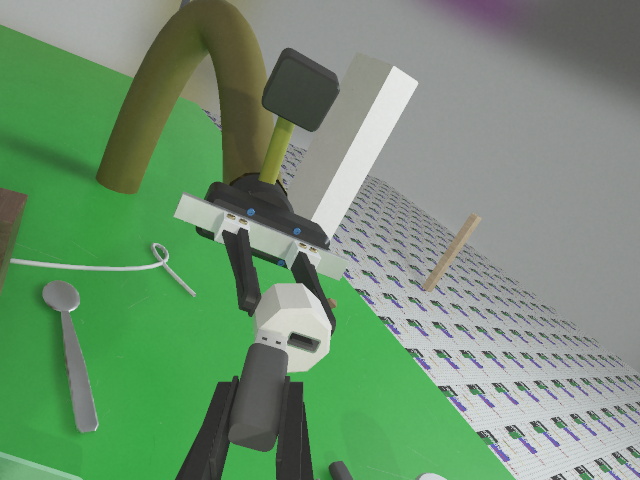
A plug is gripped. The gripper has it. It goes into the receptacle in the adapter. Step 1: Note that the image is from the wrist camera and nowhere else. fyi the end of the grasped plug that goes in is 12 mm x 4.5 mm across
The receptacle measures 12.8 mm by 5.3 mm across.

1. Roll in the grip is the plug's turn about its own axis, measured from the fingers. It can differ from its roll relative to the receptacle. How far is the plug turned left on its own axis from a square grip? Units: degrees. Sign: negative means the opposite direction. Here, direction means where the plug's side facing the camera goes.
-19

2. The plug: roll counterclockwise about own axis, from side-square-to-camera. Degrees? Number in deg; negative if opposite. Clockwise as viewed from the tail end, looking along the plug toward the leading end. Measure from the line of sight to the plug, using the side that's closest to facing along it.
-8

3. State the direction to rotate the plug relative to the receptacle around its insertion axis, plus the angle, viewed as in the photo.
clockwise, 8°

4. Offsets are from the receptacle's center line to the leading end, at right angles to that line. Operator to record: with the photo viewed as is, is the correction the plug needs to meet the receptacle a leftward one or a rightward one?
Rightward

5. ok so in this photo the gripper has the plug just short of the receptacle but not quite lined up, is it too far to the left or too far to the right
too far to the left

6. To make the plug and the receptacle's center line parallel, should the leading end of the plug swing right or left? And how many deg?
Left, 12°

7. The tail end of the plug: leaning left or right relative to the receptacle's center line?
Left

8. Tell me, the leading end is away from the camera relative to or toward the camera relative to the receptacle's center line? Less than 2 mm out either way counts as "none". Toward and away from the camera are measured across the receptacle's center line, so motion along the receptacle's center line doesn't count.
Toward

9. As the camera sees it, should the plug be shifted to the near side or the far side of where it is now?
the far side

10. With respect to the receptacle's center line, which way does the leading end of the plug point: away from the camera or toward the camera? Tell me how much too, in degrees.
Away, 3°

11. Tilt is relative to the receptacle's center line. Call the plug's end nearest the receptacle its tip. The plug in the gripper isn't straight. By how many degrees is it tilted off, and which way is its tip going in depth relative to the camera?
3°, tip away from the camera

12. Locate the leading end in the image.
(271, 337)

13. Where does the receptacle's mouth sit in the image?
(303, 342)

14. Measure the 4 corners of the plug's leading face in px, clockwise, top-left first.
(258, 327), (287, 337), (284, 346), (254, 337)

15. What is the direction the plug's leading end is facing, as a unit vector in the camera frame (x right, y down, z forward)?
[0.00, -0.33, 0.95]

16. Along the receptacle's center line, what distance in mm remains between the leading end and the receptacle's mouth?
3.6 mm

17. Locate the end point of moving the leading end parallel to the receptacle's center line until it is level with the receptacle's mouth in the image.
(270, 332)
